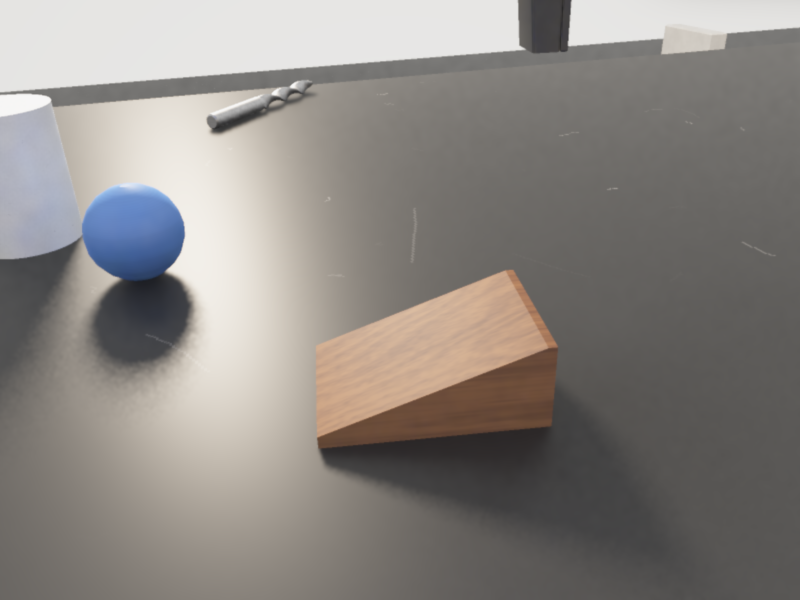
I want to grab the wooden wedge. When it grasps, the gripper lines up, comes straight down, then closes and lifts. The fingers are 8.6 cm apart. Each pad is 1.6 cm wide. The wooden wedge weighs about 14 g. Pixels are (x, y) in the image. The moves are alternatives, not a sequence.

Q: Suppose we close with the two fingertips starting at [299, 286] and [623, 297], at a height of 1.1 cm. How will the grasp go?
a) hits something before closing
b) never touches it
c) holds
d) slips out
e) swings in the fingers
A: d

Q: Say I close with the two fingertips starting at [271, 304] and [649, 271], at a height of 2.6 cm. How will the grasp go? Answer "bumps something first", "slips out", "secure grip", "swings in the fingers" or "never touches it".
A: never touches it
